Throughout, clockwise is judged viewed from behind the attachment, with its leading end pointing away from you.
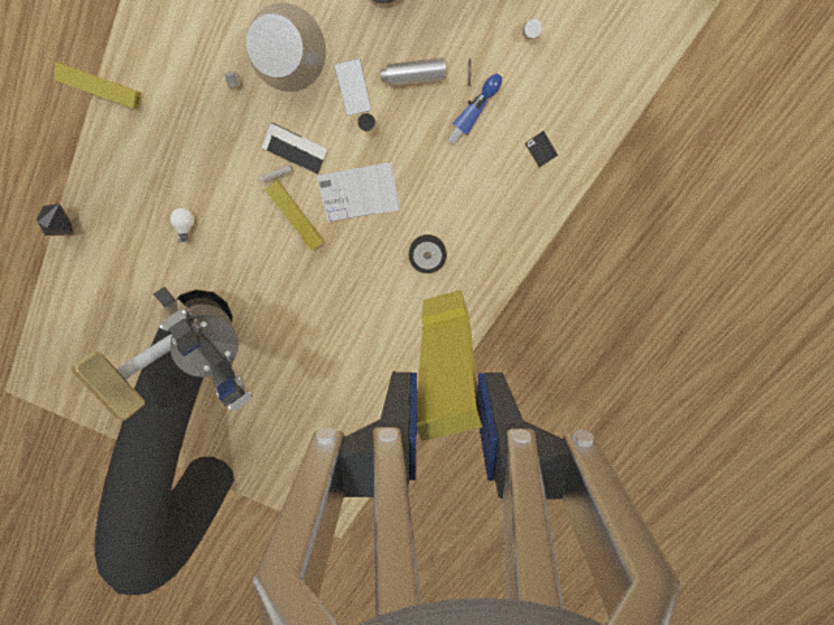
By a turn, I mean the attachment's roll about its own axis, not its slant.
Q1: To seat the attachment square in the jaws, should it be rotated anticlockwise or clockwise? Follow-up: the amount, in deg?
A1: 17.8° clockwise
